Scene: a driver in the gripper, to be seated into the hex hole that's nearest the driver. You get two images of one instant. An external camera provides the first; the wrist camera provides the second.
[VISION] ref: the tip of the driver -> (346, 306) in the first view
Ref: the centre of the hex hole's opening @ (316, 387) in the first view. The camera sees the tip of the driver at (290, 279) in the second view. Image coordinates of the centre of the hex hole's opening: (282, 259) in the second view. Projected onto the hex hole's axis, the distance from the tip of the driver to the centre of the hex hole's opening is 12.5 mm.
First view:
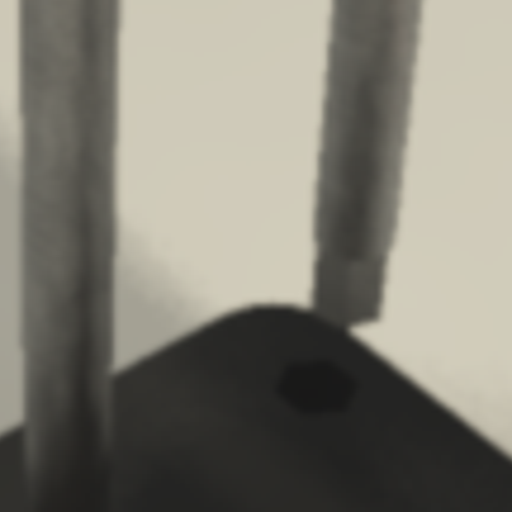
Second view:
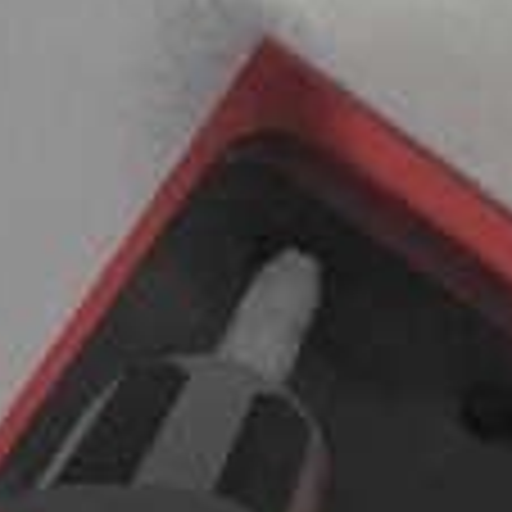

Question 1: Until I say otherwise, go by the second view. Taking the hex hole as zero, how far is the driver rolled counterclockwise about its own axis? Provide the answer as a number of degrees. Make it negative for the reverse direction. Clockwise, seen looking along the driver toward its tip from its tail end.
12

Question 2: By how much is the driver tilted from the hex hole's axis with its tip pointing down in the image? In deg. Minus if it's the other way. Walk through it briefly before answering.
Tip at (290, 279)
50 mm back along its center line: (245, 379)
If it were straight, that would be at (245, 379)
The difference has a component of 0.0 px down in the image
At about 8.93 px/mm, that's 0.0 / 8.93 = 0.0 mm
Its tail end leans asin(0.0 / 50) = 0° that way
Answer: 0

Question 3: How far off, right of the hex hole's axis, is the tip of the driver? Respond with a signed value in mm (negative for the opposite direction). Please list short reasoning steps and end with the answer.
Tip at (290, 279), hex hole at (282, 259)
Gap along the axis ≈ 12.5 mm
Pushed straight in, it lands at (299, 259)
Its miss has a component of 17.8 px right
Scale that way ≈ 7.35 px/mm
Offset = 17.8 / 7.35 = 2.4 mm
Answer: 2.4

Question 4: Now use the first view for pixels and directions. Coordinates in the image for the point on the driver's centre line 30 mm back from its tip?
(369, 79)

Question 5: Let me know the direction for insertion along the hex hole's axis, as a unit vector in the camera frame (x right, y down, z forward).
[-0.02, 0.76, 0.65]

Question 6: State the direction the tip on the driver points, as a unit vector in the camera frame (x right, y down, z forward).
[-0.02, 0.76, 0.65]

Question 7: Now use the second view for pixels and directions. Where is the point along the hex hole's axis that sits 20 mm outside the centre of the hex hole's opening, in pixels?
(265, 292)

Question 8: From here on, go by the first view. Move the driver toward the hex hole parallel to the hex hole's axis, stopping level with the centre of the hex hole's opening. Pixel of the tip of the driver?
(338, 391)
